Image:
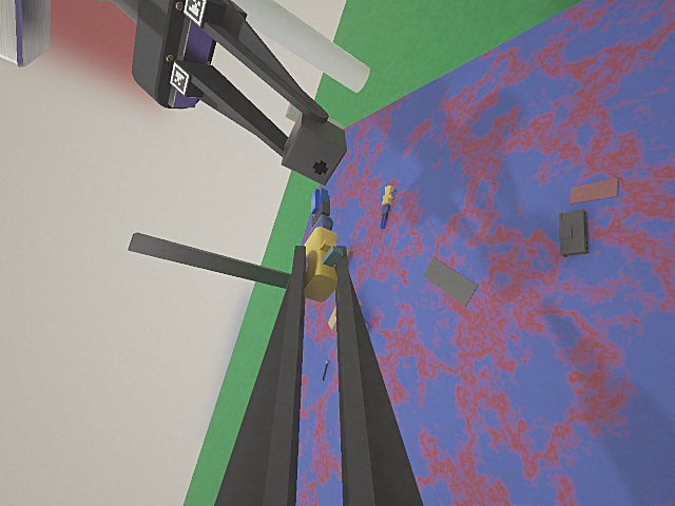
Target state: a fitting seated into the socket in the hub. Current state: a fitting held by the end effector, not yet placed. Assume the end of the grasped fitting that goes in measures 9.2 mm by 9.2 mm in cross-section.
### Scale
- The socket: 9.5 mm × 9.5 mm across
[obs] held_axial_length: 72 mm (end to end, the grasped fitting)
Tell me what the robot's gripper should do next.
It's lined up and straight, so push it straight in.
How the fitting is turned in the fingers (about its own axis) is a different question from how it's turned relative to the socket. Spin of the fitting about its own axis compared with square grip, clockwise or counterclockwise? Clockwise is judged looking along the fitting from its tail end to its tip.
clockwise
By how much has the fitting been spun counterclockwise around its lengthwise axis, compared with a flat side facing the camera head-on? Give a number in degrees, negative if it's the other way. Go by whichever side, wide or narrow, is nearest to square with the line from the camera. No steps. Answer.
-28.1
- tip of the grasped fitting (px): (320, 193)
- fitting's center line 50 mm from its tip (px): (320, 252)
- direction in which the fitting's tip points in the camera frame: [-0.03, -0.69, 0.72]
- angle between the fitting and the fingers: 0.4°
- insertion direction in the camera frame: [-0.04, -0.69, 0.72]
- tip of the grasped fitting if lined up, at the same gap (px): (320, 193)
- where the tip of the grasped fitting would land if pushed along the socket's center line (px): (321, 168)
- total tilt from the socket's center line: 0.3°
